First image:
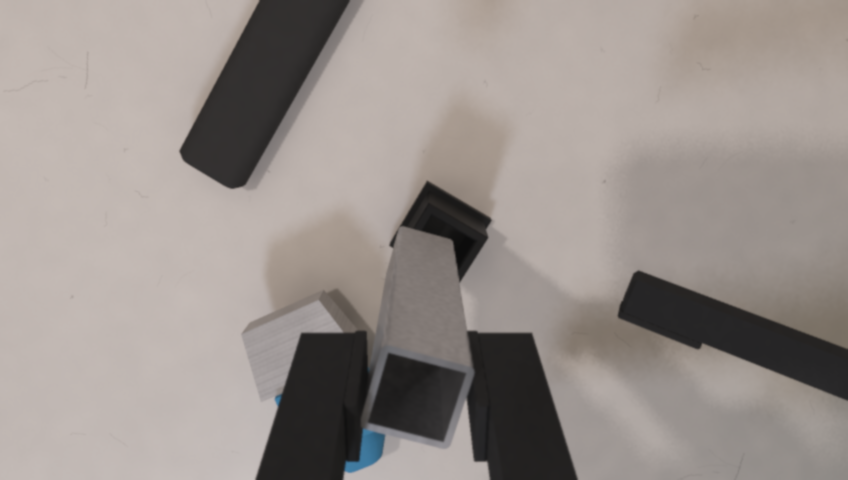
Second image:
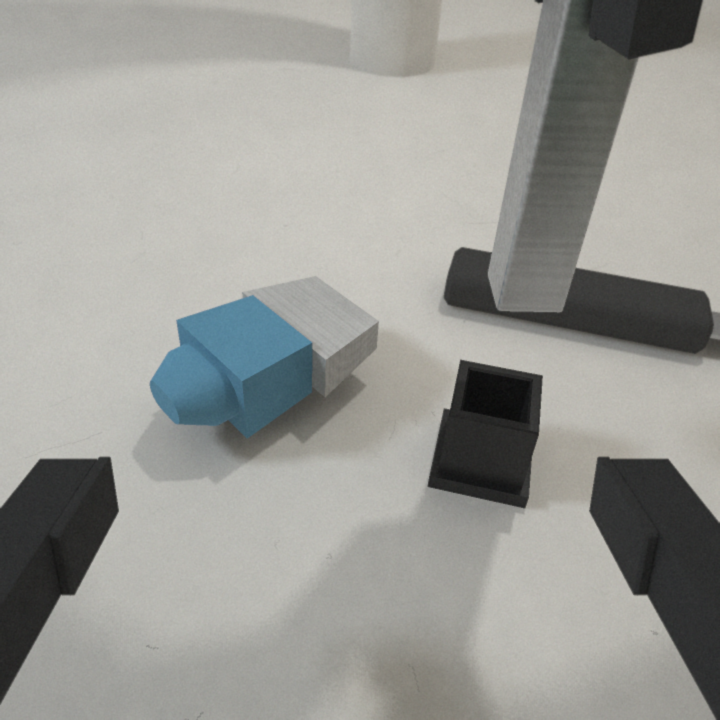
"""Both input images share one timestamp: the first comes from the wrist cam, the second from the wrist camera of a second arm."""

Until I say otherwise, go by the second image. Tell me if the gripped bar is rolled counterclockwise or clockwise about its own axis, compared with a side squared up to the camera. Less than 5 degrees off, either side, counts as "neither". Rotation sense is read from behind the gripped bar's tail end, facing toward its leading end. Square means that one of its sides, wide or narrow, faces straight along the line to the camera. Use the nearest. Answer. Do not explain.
Counterclockwise
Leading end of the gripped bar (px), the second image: (524, 291)
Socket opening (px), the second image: (497, 394)

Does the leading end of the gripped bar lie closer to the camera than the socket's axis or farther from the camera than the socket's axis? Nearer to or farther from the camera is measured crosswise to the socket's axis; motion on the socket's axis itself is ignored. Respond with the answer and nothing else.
Farther
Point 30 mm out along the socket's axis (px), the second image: (521, 296)
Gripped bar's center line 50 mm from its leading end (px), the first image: (417, 331)
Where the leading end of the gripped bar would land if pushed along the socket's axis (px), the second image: (503, 374)
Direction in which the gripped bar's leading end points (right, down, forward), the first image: [0.01, -0.25, 0.97]

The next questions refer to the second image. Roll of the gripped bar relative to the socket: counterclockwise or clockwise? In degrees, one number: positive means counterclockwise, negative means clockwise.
14.8

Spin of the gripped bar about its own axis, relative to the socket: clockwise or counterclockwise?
Counterclockwise
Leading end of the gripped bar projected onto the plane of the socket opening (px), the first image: (420, 235)
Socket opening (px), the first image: (440, 249)

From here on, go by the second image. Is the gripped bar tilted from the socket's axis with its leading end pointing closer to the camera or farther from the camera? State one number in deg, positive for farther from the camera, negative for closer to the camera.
0.9
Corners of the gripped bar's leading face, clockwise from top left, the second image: (487, 271), (549, 273), (563, 312), (497, 310)
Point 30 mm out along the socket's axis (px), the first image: (442, 279)

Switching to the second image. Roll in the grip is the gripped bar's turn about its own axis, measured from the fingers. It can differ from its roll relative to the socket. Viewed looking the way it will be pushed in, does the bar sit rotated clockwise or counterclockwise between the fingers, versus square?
clockwise

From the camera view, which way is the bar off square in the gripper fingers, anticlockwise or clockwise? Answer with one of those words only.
clockwise
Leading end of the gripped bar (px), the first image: (419, 258)

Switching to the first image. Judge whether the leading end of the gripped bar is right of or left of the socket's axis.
Left

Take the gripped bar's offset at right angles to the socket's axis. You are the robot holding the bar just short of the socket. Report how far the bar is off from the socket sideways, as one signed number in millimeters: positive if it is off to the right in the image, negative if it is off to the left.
-6.2 mm
